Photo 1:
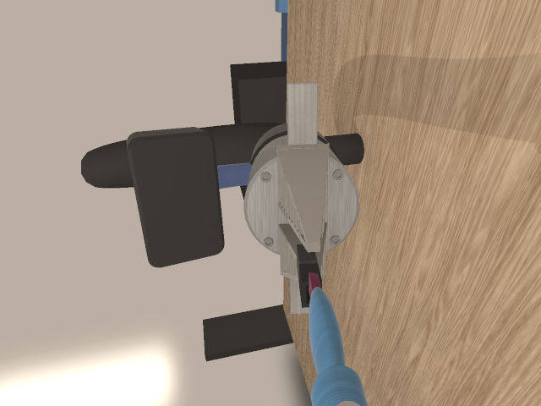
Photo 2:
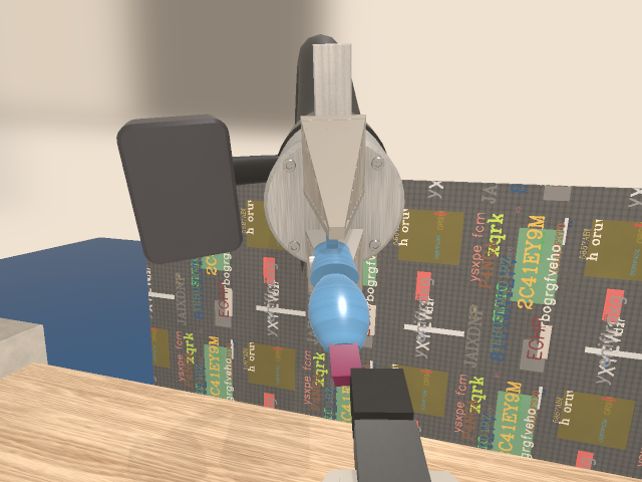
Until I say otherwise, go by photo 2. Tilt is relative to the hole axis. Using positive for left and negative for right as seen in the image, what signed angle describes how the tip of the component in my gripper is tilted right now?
-2.6°
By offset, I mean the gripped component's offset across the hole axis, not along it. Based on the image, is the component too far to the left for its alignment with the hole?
Yes
